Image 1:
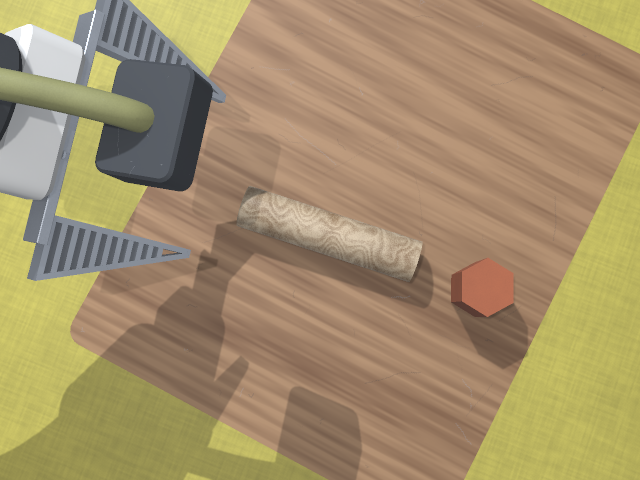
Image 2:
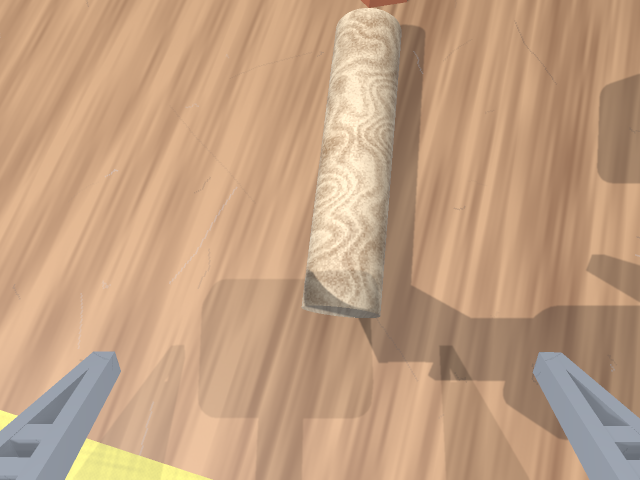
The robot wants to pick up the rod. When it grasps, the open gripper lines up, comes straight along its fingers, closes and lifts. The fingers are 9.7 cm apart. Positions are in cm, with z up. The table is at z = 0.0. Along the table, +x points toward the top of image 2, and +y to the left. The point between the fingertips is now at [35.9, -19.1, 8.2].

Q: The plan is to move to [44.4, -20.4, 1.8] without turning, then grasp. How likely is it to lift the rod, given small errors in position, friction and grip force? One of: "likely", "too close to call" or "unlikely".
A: likely
